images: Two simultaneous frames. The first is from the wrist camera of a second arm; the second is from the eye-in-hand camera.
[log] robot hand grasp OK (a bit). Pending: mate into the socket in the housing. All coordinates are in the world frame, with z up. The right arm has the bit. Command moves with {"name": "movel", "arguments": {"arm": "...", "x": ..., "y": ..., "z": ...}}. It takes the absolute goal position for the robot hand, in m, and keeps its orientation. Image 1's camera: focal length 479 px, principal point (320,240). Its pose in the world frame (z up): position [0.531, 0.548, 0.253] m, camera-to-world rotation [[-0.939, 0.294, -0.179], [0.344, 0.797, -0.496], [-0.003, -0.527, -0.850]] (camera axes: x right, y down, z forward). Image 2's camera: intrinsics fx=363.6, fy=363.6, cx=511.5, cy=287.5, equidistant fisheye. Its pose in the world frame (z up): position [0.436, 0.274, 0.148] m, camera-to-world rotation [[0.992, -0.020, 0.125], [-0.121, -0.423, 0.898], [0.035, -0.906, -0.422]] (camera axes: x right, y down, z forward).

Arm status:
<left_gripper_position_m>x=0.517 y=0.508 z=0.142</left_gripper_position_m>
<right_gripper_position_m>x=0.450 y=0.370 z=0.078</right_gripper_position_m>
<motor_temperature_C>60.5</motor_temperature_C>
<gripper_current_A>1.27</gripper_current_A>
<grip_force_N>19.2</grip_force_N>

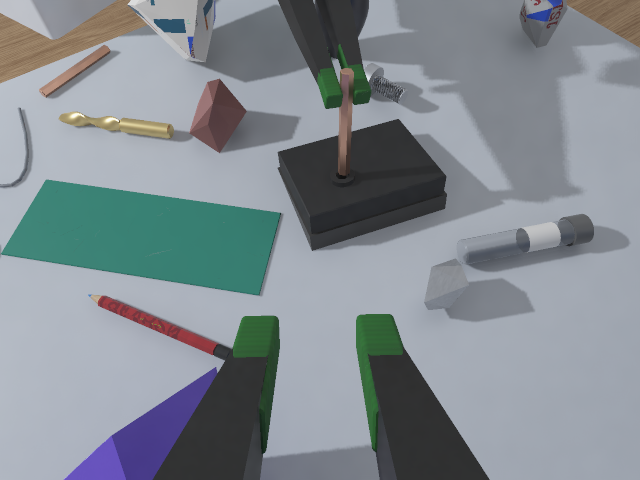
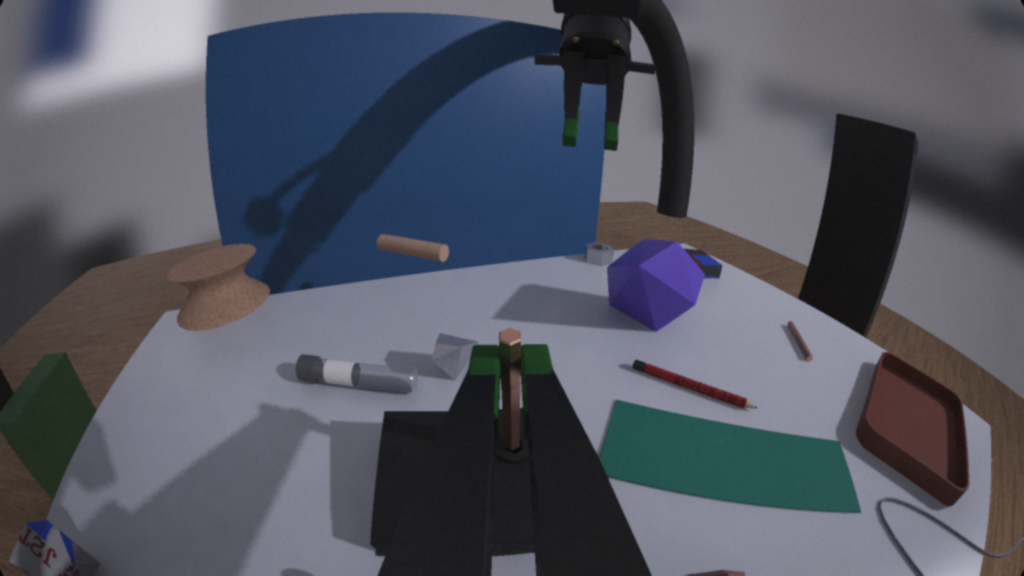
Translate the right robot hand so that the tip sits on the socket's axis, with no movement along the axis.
{"name": "movel", "arguments": {"arm": "right", "x": 0.451, "y": 0.370, "z": 0.078}}

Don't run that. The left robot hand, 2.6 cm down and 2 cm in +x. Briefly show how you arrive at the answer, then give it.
Now at x=0.517 y=0.508 z=0.142
Move by x=0.020 y=0.000 z=-0.026
x: 0.517 + 0.020 = 0.537
y: 0.508 + 0.000 = 0.508
z: 0.142 - 0.026 = 0.116
Answer: {"name": "movel", "arguments": {"arm": "left", "x": 0.537, "y": 0.508, "z": 0.116}}
